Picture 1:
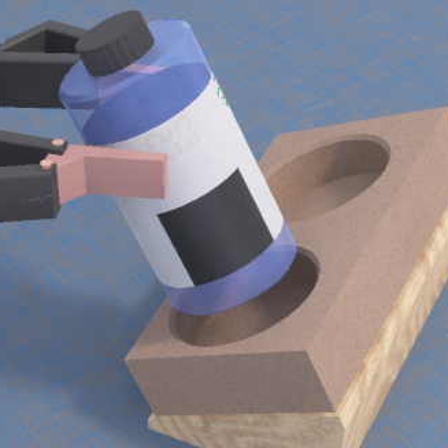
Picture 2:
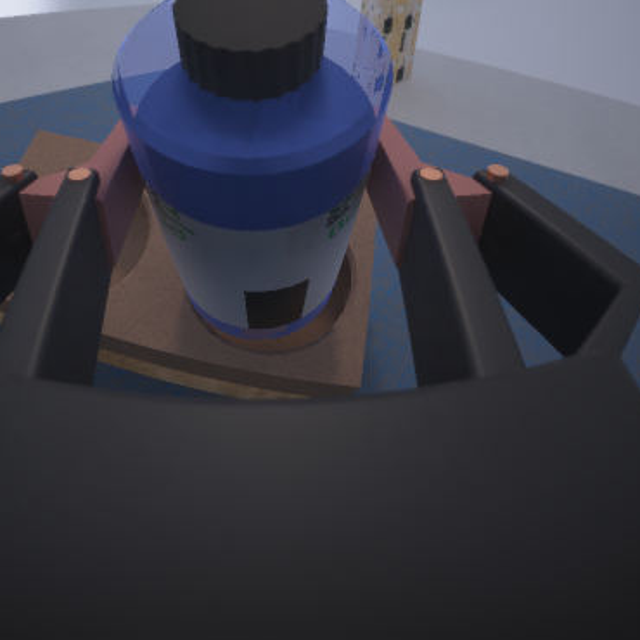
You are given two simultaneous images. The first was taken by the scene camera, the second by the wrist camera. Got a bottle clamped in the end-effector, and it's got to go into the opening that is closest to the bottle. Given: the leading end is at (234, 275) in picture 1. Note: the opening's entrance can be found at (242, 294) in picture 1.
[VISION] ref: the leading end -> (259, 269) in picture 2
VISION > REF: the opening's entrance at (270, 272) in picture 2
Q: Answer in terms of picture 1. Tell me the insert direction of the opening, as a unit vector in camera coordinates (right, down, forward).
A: [0.47, 0.74, 0.48]
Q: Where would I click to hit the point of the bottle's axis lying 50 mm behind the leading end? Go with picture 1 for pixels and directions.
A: (185, 180)
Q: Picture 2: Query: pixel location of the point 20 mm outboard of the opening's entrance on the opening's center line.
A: (272, 249)
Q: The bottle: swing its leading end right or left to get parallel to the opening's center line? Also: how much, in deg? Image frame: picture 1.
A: left, 1°
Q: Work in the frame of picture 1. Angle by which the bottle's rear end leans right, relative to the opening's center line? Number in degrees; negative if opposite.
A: -1
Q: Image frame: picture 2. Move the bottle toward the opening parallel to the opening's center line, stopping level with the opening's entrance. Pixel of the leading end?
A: (259, 276)
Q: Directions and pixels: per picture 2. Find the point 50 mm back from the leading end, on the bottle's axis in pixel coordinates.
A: (256, 203)
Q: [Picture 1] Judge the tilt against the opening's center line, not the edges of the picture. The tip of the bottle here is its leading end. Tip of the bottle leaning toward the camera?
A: Yes
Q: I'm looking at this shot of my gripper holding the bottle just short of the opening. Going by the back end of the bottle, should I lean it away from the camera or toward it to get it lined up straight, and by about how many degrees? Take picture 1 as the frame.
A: Toward the camera, 2°
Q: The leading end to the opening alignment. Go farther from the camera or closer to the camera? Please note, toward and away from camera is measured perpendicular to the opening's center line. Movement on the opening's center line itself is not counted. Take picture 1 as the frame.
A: closer
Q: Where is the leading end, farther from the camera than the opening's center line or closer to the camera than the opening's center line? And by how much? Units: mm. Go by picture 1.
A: farther, 5 mm
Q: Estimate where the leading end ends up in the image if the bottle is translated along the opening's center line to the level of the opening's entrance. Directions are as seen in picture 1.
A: (240, 289)
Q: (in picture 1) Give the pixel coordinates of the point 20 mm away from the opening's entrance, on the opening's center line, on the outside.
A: (224, 257)
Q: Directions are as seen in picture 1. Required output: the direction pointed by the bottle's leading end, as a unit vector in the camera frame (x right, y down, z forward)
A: [0.48, 0.75, 0.45]
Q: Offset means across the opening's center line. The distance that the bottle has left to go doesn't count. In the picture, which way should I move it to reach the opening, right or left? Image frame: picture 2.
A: right
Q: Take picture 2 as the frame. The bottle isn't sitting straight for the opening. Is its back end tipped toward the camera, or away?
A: Toward
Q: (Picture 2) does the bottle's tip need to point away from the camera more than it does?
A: no
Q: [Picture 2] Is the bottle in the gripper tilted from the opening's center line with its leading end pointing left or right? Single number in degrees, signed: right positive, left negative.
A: 1
